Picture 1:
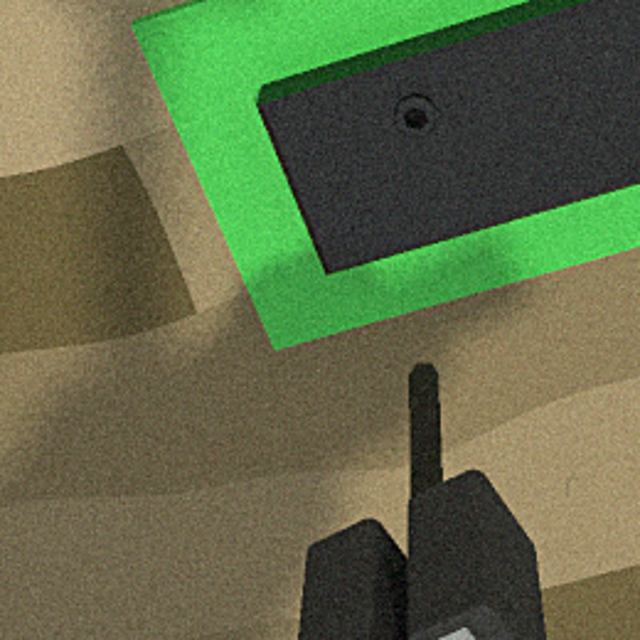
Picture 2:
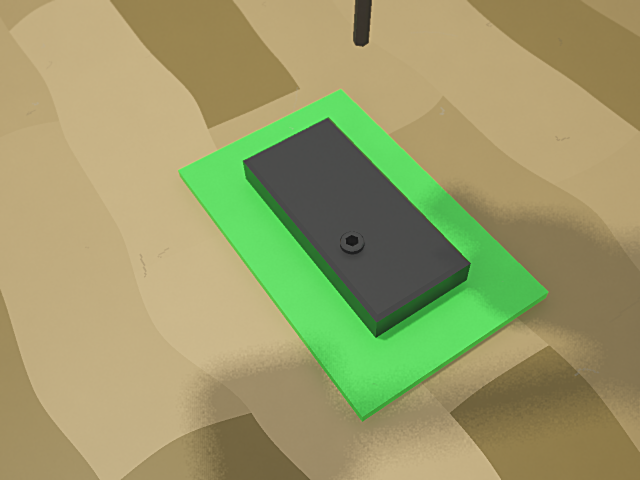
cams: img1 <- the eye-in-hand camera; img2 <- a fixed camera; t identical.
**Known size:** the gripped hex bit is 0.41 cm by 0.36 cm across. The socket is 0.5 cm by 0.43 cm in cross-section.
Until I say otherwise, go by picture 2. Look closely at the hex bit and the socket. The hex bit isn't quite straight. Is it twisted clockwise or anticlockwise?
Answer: anticlockwise
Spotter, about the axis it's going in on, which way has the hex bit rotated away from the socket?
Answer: Counterclockwise
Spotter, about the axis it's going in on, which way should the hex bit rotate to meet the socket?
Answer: Clockwise
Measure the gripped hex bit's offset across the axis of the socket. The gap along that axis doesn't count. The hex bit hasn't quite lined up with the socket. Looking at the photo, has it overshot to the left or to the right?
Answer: It has overshot to the right.
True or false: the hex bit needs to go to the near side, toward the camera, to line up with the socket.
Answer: True
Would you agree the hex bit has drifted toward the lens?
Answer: No
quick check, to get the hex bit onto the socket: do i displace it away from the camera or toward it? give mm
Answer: toward the camera, 2 mm
